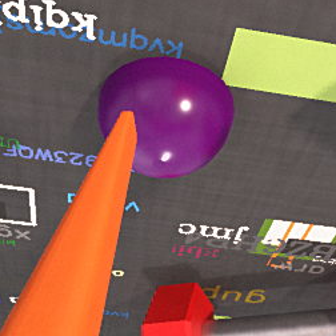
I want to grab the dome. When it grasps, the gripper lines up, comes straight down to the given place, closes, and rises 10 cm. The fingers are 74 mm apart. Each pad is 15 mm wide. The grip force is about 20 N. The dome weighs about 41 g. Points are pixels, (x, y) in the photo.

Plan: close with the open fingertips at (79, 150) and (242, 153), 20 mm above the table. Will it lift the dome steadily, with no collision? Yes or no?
No
